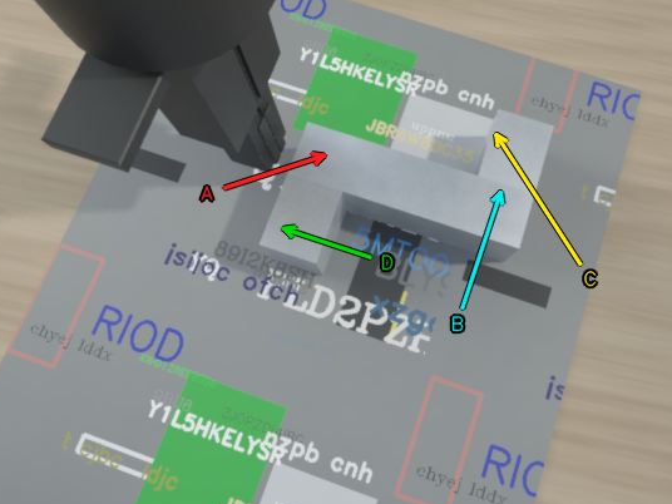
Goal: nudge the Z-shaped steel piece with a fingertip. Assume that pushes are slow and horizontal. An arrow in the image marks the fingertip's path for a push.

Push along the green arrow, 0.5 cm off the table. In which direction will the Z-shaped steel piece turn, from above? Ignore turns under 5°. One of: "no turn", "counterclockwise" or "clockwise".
clockwise
